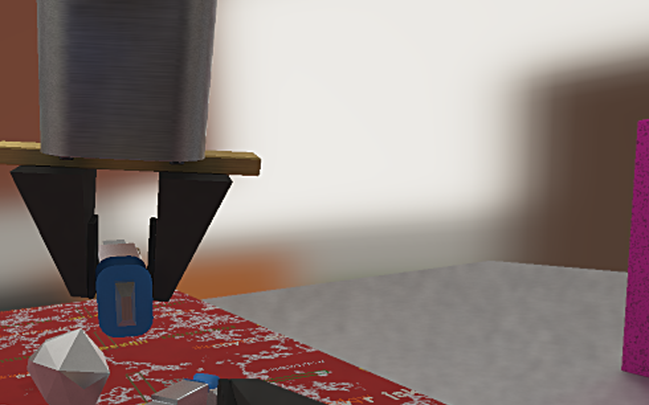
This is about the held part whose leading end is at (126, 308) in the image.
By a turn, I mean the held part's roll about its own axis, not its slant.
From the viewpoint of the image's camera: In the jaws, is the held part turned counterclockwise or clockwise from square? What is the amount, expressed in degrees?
counterclockwise, 5 deg
